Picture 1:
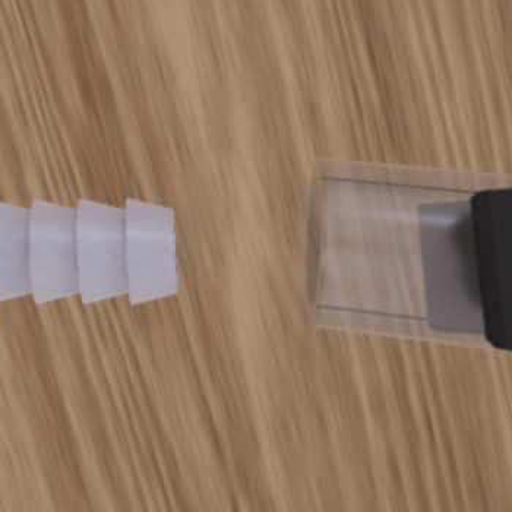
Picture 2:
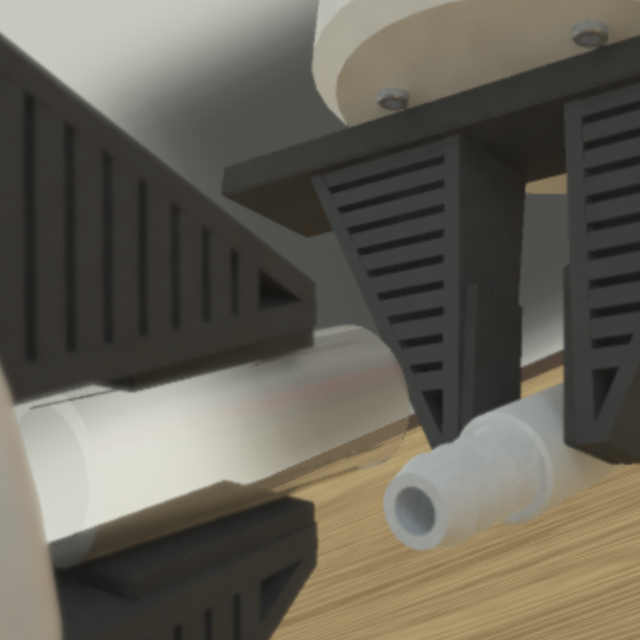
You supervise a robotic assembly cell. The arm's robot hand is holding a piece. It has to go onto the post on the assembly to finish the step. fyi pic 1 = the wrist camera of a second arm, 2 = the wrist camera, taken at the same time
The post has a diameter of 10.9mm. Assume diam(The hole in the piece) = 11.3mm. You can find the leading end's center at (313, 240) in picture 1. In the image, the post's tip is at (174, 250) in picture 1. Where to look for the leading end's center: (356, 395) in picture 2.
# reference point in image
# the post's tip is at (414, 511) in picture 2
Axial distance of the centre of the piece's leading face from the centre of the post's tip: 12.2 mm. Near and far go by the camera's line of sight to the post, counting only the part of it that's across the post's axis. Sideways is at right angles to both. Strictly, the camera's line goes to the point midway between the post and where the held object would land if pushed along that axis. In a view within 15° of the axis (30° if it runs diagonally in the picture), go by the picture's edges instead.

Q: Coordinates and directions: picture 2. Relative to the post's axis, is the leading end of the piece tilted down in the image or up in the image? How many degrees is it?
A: 3 degrees down
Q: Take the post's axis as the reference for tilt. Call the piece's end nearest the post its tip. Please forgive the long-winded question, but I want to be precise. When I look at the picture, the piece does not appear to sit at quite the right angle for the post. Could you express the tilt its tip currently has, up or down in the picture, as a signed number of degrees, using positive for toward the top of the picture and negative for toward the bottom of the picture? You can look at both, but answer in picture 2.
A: -3°
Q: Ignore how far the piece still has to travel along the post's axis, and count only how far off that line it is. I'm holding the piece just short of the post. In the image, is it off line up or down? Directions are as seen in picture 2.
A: up
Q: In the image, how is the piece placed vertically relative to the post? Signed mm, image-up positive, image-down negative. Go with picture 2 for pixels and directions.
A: +13.4 mm
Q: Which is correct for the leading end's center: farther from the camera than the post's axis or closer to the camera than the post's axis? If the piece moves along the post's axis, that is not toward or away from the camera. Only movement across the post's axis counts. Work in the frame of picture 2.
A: Closer
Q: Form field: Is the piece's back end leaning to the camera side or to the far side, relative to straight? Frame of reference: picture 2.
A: The back end leans 6° to the far side.
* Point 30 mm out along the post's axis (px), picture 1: (486, 250)
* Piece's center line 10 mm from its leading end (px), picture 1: (435, 253)
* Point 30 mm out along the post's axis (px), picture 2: (239, 596)
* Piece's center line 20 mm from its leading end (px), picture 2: (211, 433)
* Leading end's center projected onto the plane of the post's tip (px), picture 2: (420, 374)
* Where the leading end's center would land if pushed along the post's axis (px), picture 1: (172, 240)
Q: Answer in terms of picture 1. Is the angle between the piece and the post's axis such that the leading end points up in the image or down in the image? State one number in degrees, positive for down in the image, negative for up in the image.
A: -7
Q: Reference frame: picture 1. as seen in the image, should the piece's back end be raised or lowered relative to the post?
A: it should be raised.
